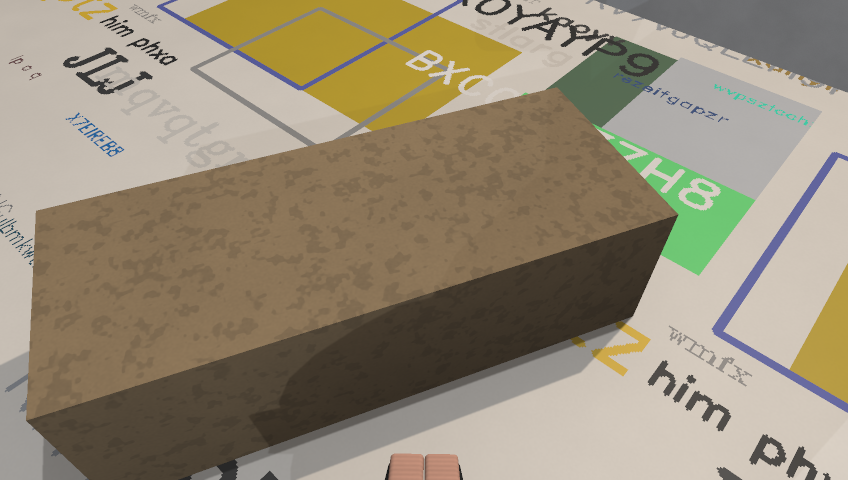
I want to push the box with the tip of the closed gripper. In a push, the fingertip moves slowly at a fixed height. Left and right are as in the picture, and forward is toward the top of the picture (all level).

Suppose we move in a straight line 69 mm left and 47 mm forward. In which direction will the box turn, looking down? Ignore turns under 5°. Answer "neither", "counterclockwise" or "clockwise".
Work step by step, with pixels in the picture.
The push goes from [424, 471] to [180, 307].
In the picture, it goes mostly left.
The center of mass is at [363, 268]. Projected to the push's height, it's at [366, 296].
The push's line passes below the center of mass.
Pushing left, below the center of mass, turns it clockwise.
Answer: clockwise

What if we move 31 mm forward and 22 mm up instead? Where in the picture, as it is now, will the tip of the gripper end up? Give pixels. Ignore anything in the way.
[424, 305]

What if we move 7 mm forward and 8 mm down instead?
[424, 454]
